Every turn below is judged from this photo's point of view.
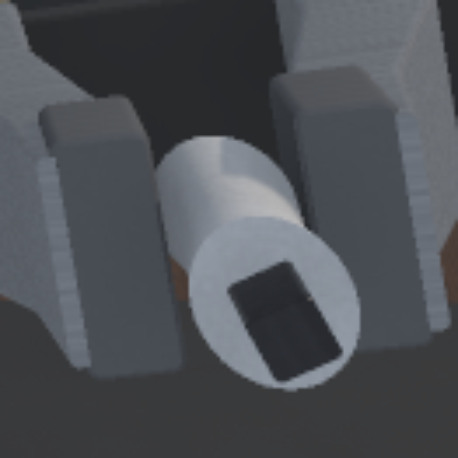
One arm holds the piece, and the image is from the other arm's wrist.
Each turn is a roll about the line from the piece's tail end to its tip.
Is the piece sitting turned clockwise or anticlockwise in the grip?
Anticlockwise
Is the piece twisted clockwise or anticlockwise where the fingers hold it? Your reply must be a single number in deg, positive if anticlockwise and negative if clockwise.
19
